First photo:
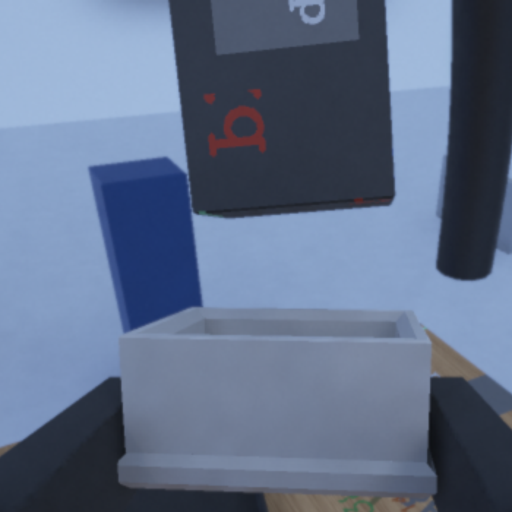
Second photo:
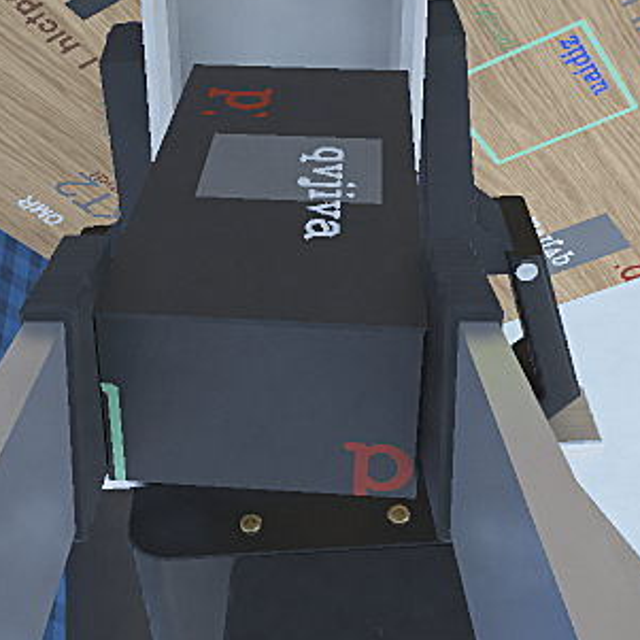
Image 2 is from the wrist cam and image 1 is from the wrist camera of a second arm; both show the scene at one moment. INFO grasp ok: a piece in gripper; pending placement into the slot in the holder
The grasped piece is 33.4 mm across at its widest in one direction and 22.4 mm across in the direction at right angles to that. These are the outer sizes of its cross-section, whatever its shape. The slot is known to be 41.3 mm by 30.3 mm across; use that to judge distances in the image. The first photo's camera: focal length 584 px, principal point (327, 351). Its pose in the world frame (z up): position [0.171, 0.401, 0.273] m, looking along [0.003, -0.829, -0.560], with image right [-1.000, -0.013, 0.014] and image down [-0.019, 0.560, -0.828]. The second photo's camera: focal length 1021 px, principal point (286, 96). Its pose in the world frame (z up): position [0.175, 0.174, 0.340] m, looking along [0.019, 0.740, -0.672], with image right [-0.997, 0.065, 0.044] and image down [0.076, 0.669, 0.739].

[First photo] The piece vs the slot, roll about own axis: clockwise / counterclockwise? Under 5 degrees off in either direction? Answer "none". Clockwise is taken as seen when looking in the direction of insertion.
none
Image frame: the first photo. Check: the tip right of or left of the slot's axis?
Right
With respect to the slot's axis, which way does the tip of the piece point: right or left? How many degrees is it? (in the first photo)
5 degrees right
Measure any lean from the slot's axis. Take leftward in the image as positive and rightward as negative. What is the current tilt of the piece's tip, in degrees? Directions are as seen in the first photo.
-5°
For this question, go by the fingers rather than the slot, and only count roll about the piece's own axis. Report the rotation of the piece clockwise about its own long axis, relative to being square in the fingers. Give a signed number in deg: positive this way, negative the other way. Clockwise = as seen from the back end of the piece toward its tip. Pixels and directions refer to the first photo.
0
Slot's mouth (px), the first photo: (289, 320)
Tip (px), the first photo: (301, 209)
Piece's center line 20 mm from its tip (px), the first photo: (291, 92)
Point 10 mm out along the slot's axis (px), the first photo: (288, 267)
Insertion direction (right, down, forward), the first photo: [-0.01, 0.98, 0.19]
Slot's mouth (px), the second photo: (285, 79)
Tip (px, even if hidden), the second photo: (300, 130)
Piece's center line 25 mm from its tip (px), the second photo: (288, 211)
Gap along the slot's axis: 20.3 mm
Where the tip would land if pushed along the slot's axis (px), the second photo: (298, 79)
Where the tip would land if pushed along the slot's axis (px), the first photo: (301, 320)
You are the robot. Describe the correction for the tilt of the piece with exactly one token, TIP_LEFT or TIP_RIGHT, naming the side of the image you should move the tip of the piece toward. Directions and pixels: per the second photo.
TIP_LEFT
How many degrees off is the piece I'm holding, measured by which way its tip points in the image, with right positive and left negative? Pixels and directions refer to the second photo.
5°
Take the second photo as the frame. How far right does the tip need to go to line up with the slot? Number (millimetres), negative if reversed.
-2.4
